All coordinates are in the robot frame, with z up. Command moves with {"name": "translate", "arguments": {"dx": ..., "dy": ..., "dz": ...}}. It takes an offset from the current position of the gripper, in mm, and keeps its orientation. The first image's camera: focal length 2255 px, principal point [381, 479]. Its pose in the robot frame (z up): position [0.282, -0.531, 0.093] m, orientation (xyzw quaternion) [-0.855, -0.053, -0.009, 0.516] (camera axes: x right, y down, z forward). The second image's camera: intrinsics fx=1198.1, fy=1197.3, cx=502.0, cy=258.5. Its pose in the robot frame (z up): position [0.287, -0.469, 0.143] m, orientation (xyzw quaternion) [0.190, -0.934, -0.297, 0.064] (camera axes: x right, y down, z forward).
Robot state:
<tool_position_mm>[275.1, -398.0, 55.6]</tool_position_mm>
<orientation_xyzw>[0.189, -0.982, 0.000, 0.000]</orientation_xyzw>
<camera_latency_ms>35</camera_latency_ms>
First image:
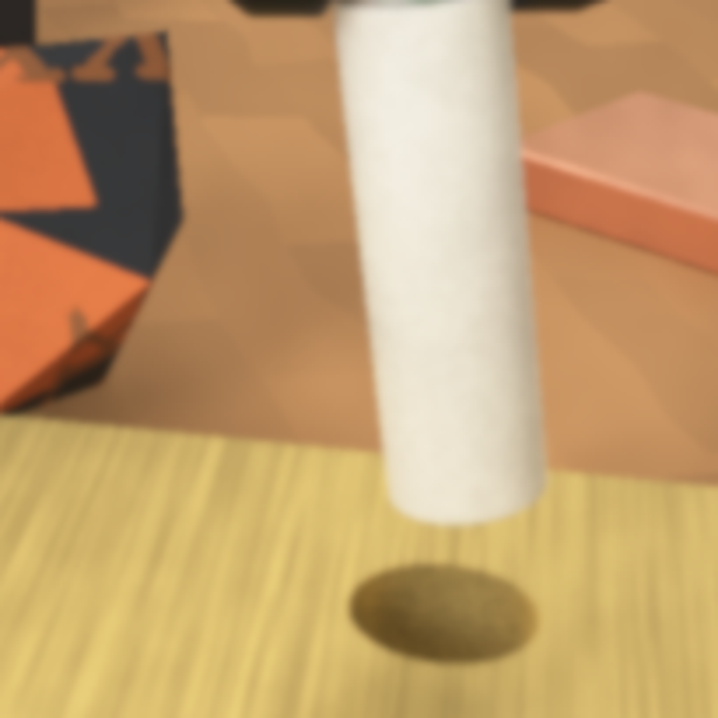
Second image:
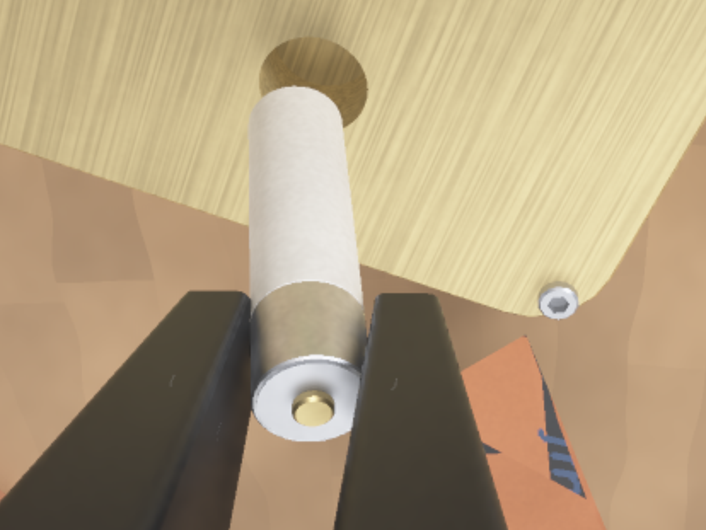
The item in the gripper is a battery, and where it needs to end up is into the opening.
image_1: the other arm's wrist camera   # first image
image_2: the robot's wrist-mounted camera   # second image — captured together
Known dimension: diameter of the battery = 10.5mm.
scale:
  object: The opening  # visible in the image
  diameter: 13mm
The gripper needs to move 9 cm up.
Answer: {"name": "translate", "arguments": {"dx": 0.0, "dy": 0.0, "dz": 90.0}}
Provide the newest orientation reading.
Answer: [0.189, -0.982, 0.000, 0.000]
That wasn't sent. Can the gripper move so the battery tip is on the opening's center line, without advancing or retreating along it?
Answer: {"name": "translate", "arguments": {"dx": -0.8, "dy": -0.4, "dz": 0.0}}
